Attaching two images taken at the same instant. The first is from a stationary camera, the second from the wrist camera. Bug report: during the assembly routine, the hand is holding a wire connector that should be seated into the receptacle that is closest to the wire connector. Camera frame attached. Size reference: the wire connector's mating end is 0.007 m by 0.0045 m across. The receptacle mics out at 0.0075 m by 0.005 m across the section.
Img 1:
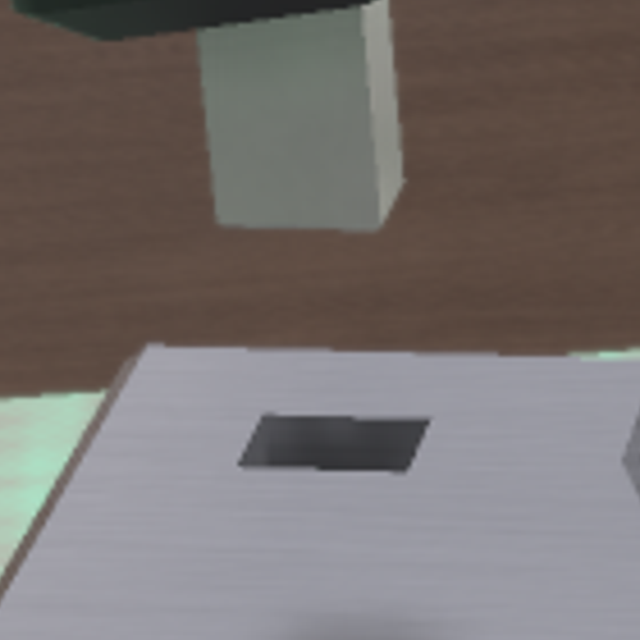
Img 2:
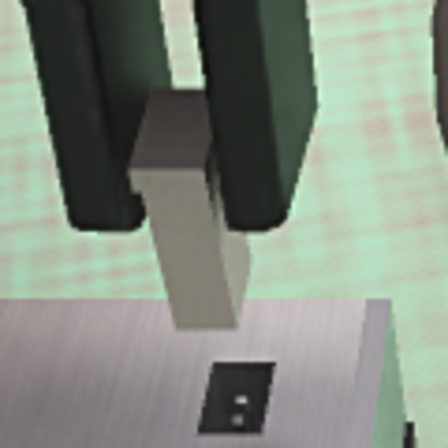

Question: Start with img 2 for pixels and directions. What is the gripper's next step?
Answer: It's lined up and straight, so guide it straight in.
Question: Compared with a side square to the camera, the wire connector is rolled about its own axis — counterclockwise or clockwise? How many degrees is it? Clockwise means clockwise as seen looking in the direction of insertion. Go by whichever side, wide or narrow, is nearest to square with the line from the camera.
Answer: clockwise, 18 degrees
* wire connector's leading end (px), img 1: (311, 209)
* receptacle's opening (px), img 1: (334, 443)
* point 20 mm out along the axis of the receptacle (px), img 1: (292, 7)
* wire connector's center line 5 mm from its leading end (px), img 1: (300, 98)
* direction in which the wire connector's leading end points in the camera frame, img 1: [0.04, 0.86, 0.51]
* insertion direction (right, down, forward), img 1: [0.04, 0.86, 0.51]
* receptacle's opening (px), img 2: (237, 397)
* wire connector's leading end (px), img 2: (215, 298)
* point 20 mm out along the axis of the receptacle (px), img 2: (195, 209)
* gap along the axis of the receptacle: 11.0 mm
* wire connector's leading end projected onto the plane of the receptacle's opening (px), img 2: (237, 397)
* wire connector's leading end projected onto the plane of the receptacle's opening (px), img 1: (334, 443)
